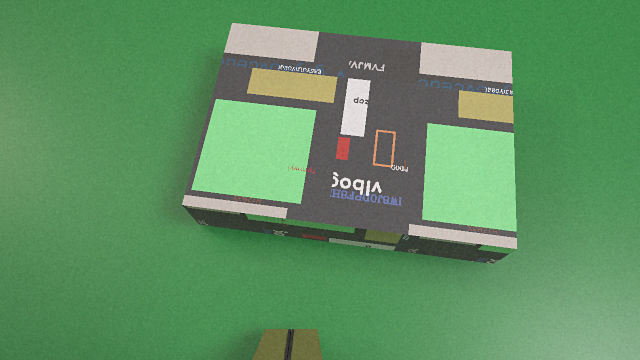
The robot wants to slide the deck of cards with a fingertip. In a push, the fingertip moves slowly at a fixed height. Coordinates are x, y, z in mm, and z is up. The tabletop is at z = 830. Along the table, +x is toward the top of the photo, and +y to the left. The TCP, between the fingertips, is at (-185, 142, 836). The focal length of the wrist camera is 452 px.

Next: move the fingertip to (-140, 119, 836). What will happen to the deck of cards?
It slides, and turns counterclockwise by about 10° (seen from above).

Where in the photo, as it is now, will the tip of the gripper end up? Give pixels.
(366, 196)

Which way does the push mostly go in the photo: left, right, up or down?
up
